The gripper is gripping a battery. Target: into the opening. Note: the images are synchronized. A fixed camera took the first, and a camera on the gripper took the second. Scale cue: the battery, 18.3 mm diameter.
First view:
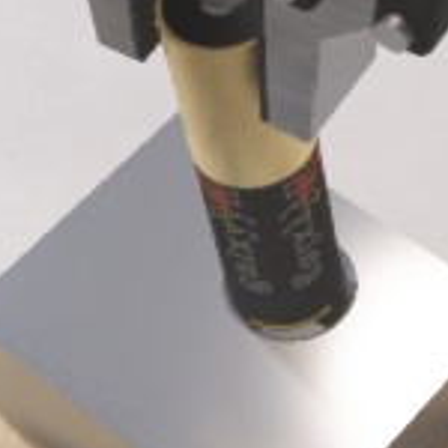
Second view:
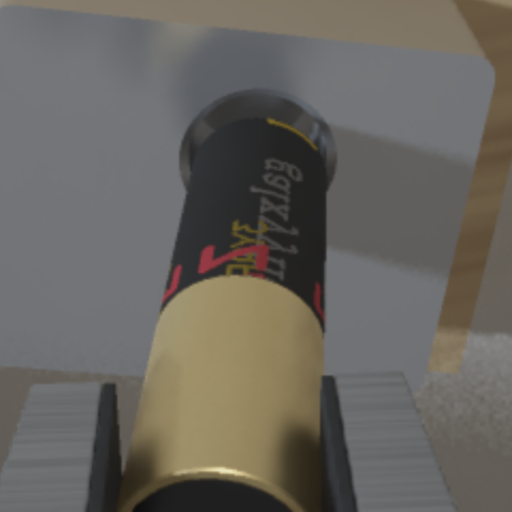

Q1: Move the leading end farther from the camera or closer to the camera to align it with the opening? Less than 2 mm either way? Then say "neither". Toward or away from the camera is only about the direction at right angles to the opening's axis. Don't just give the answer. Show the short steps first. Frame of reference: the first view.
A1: The first view: leading end at [285, 283], opening at [290, 284]
The second view: leading end at [259, 176], opening at [258, 161]
Let g be the gap along the axis, d the offset away from the first view's camera, and s the offset to the right in the first view
s ≈ -0.7 mm
In the first view it looks 0.1 mm out along the axis: 0.55 g + 0.84 d = 0.1
In the second view it looks 2.1 mm out along the axis: 0.46 g - 0.78 d - 0.43 s = 2.1
Solving: g = 1.9 mm, d = -1.2 mm
Final answer: neither
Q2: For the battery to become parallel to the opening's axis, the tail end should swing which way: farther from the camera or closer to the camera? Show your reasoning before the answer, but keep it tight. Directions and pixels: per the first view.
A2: Leading end at [285, 283]
50 mm back along its center line: [239, 75]
If it were straight, that would be at [277, 82]
The difference has a component of 9.2 px farther from the camera
At about 5.69 px/mm, that's 9.2 / 5.69 = 1.6 mm
Its tail end leans asin(1.6 / 50) = 2° that way, so its leading end points closer to the camera
Final answer: Closer
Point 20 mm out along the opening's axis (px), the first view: [287, 211]
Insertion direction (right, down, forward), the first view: [-0.02, 0.55, 0.84]
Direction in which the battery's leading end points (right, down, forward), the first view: [0.09, 0.57, 0.82]
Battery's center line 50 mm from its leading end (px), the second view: [229, 431]
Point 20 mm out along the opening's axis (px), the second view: [265, 236]
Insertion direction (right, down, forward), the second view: [-0.06, -0.43, 0.90]
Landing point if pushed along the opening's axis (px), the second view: [258, 169]
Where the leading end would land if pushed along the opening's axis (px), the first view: [286, 290]
